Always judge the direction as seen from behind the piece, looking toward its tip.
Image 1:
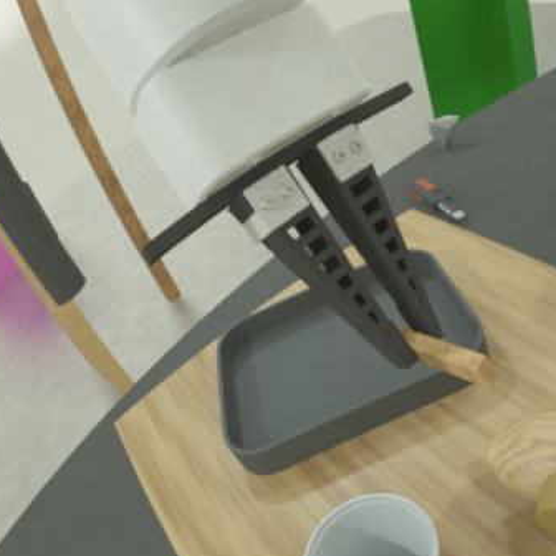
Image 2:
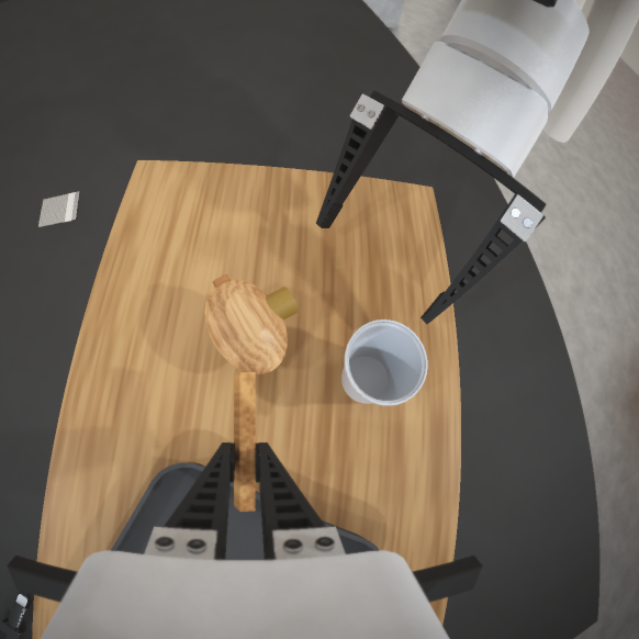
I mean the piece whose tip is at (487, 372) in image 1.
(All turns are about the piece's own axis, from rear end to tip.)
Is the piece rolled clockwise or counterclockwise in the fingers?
clockwise
